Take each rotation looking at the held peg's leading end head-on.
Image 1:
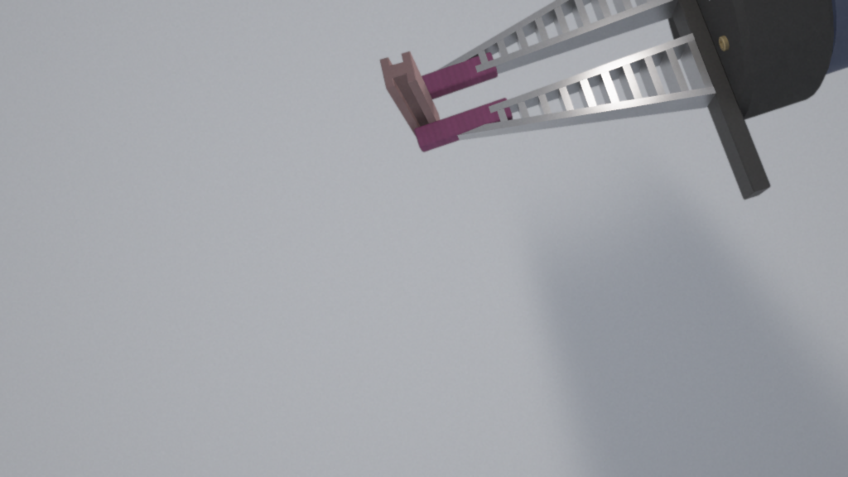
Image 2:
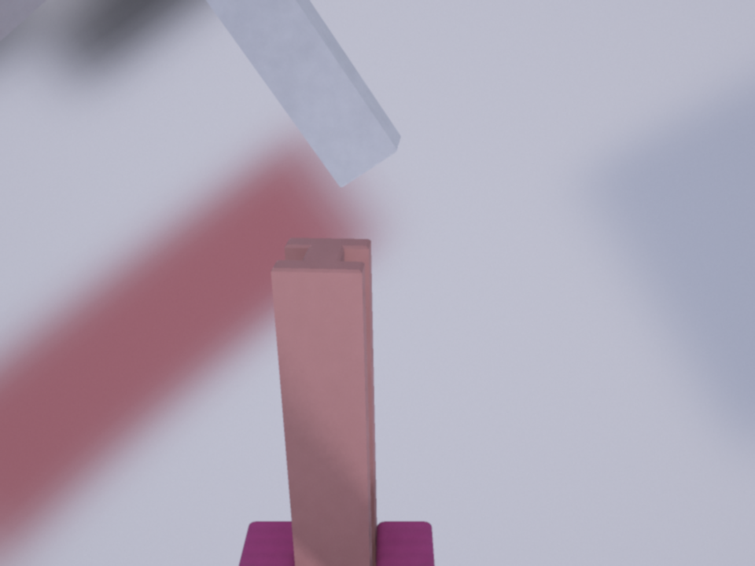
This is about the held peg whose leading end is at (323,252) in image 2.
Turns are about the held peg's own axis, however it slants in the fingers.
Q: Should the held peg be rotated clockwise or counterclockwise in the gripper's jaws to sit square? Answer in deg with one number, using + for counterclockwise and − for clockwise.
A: 4
